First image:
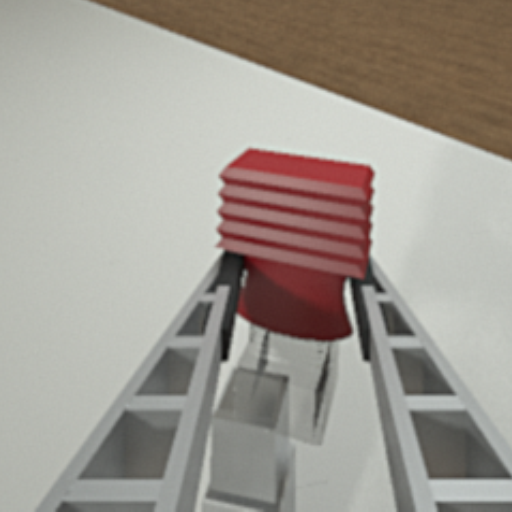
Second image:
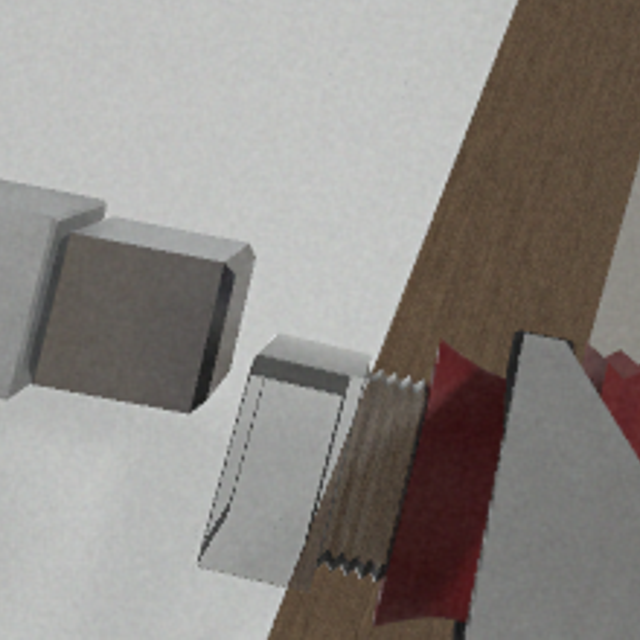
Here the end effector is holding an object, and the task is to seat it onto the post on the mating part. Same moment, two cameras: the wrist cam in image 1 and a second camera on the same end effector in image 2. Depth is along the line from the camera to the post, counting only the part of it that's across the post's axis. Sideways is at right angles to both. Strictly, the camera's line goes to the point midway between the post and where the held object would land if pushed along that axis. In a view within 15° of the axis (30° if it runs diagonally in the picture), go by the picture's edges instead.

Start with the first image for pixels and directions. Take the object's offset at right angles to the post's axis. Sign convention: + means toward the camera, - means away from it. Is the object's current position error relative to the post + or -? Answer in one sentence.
The error is +.
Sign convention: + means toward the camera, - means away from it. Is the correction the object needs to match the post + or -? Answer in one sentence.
The correction is -.
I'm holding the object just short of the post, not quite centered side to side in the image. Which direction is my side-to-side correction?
Leftward.
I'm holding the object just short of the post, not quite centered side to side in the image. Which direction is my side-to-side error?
Rightward.
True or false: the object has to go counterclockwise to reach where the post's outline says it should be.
True.
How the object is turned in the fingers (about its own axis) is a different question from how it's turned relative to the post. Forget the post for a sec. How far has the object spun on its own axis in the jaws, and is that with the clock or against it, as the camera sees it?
16 degrees with the clock
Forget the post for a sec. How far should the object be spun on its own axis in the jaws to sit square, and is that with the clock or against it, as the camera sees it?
16 degrees against the clock
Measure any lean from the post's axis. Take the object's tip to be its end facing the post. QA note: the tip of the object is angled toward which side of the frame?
Left
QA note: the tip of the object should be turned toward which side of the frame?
Right
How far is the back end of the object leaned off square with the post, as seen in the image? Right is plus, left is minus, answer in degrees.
2°
